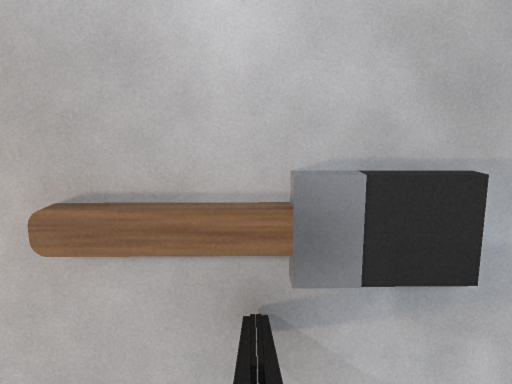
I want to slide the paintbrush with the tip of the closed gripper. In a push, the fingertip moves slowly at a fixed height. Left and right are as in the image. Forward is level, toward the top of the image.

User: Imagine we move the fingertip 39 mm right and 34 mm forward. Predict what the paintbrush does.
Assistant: It slides, and turns counterclockwise by about 10° (seen from above).
